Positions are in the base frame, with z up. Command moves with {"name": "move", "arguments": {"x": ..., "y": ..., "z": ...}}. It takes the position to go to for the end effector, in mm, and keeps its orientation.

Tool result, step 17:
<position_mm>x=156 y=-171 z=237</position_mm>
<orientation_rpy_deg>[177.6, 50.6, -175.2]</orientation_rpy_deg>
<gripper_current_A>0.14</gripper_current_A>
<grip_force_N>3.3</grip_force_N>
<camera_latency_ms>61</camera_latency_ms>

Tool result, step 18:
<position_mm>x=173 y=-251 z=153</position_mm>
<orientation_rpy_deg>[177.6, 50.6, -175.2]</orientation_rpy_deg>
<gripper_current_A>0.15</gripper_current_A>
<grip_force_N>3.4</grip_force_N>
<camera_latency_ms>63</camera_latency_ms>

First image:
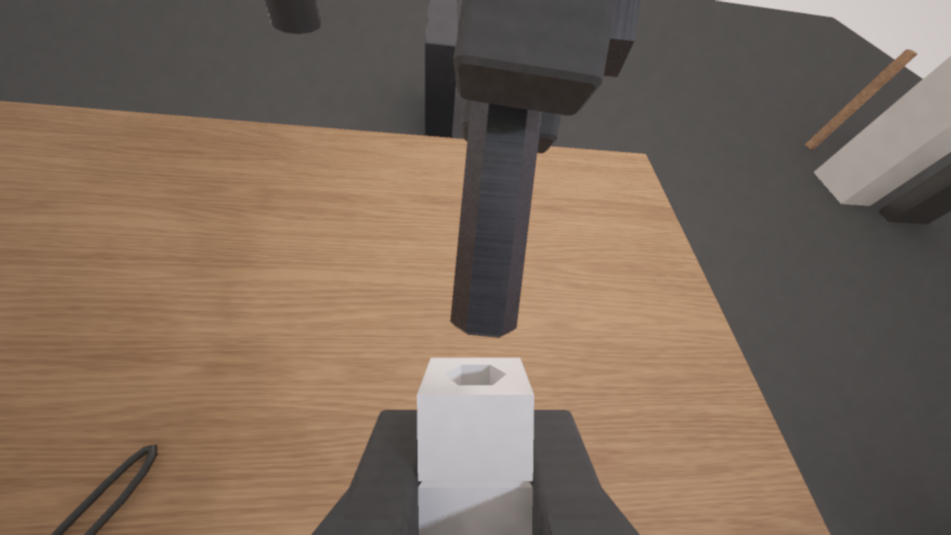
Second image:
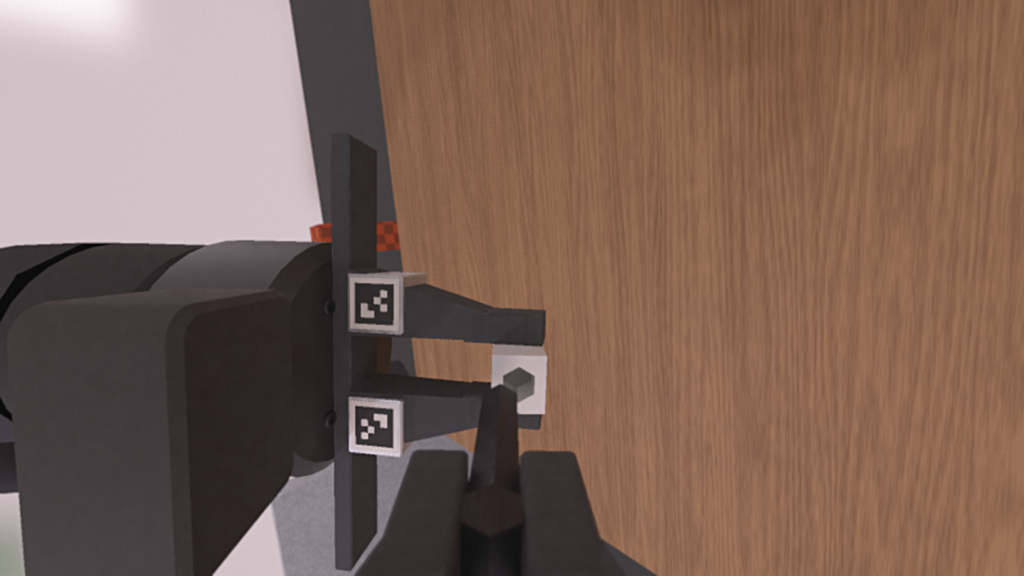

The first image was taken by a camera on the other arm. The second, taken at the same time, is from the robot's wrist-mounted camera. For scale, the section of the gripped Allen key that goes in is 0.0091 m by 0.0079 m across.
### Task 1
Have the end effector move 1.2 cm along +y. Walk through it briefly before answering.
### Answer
Now at x=173 y=-251 z=153
Move by x=0 y=12 z=0
x: 173 + 0 = 173
y: -251 + 12 = -239
z: 153 + 0 = 153
So: {"name": "move", "arguments": {"x": 173, "y": -239, "z": 153}}
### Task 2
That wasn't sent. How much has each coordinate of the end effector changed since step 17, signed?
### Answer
x=17 y=-80 z=-84
